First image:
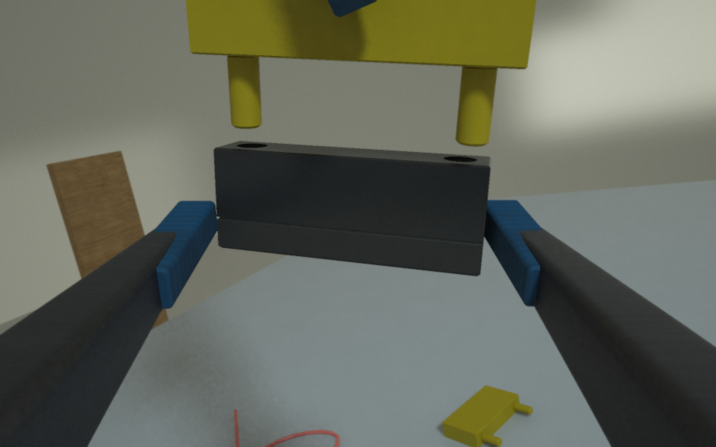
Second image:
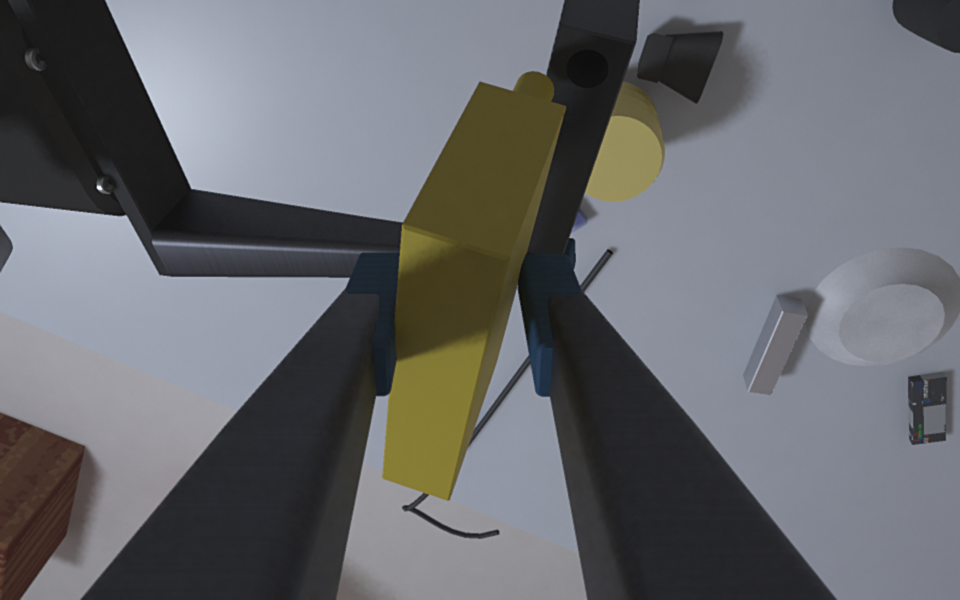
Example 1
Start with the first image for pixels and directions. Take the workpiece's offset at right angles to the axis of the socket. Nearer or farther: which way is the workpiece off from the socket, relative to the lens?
Nearer
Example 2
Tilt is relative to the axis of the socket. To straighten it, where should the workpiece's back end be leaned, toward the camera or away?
It should be leaned away from the camera.
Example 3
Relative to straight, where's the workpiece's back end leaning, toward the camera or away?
It's leaning toward the camera.
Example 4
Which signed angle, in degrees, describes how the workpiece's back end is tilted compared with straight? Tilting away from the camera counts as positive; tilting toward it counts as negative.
-5°
